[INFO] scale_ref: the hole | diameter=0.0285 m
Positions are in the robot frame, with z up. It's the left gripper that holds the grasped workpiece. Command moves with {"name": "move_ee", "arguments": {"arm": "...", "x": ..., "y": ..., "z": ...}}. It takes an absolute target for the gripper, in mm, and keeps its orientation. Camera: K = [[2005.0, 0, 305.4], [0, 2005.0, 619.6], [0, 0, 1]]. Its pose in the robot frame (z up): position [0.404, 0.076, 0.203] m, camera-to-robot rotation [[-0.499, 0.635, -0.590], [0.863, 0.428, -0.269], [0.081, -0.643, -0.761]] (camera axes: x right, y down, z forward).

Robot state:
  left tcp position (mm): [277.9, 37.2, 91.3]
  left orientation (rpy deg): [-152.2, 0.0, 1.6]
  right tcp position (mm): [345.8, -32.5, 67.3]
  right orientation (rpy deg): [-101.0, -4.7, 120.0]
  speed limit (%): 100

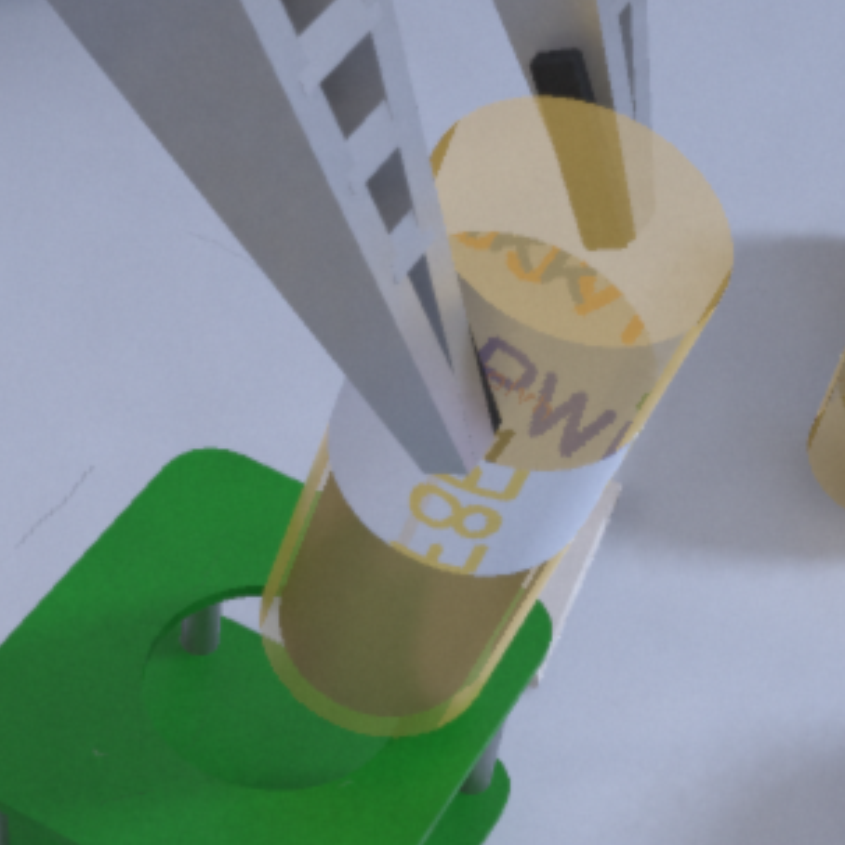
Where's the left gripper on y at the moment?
37.2
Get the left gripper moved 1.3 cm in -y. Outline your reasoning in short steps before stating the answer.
Now at [277.9, 37.2, 91.3]
Move by [0.0, -13.0, 0.0]
x: 277.9 + 0.0 = 277.9
y: 37.2 - 13.0 = 24.2
z: 91.3 + 0.0 = 91.3
=> {"name": "move_ee", "arguments": {"arm": "left", "x": 277.9, "y": 24.2, "z": 91.3}}
